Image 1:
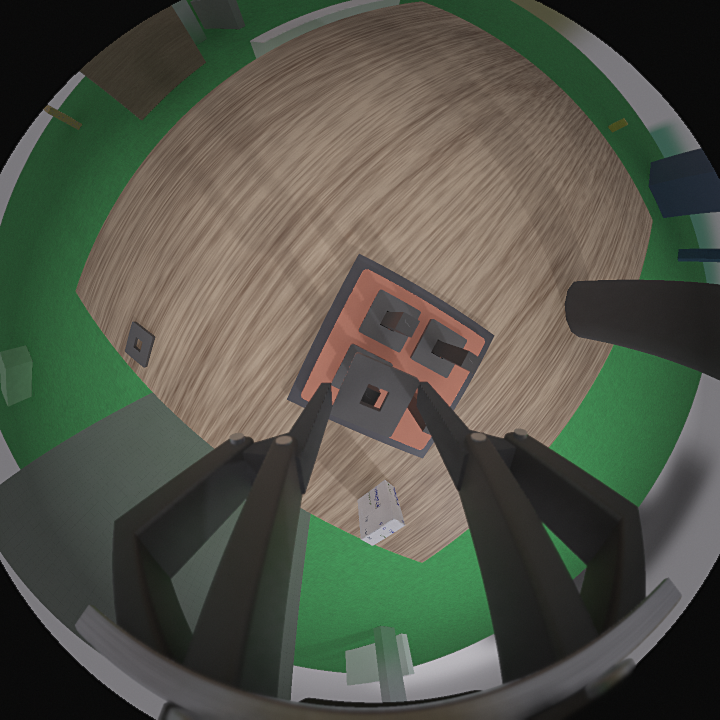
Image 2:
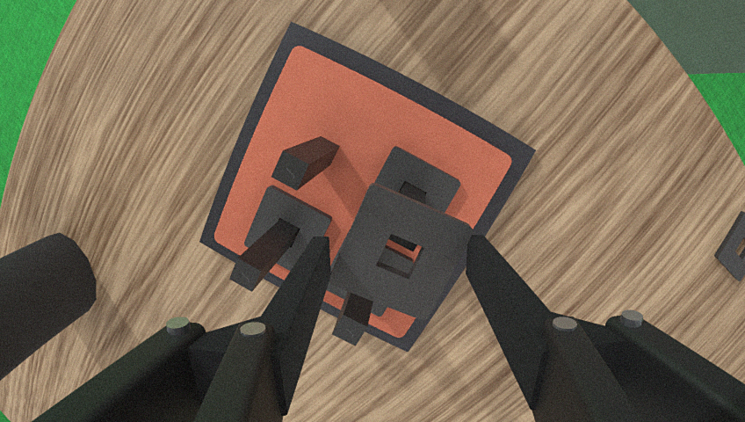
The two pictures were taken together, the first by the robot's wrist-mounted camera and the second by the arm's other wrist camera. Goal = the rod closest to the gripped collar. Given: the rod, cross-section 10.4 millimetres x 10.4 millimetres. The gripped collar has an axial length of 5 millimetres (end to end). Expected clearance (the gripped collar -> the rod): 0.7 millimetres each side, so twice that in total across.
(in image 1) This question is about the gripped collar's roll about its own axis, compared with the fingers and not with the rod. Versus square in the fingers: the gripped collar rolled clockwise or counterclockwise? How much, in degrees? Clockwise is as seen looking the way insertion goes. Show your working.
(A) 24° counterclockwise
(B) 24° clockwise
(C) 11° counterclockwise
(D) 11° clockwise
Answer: Across its leading end, its midline runs from (342, 381) to (404, 407)
Square in the fingers, that would run from (340, 395) to (407, 394)
So it's rolled about 24° clockwise
Final answer: B
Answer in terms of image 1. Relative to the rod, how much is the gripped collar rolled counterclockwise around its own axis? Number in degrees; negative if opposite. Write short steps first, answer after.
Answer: Across its leading end, its midline runs from (342, 381) to (404, 407)
Matched to the rod, that would run from (343, 379) to (403, 409)
So it's rolled about 4° counterclockwise
Final answer: +4
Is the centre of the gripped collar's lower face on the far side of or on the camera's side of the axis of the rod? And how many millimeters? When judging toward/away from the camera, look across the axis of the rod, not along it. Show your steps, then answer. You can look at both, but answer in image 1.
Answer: Image 1: leading end at (374, 395), rod at (368, 397)
Image 2: leading end at (399, 252), rod at (407, 232)
Let g be the gap along the axis, d the offset away from image 1's camera, and s the offset to the right in image 1
s ≈ 3.4 mm
In image 1 it looks -0.6 mm out along the axis: 0.34 g + 0.94 d - 0.03 s = -0.6
In image 2 it looks 6.5 mm out along the axis: 0.31 g - 0.89 d + 0.33 s = 6.5
Solving: g = 7.8 mm, d = -3.3 mm
Final answer: 3.3 mm to the camera's side
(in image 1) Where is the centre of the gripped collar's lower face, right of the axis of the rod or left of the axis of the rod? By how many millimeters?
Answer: 3.4 mm right
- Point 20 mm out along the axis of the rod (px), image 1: (372, 411)
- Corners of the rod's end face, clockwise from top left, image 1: (364, 385), (380, 393), (372, 409), (355, 401)
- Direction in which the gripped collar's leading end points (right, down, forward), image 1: [0.03, -0.24, 0.97]
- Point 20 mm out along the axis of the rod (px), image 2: (405, 253)
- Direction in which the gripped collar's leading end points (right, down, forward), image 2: [0.03, -0.24, 0.97]
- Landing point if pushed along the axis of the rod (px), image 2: (400, 244)
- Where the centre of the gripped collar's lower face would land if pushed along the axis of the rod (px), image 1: (372, 390)
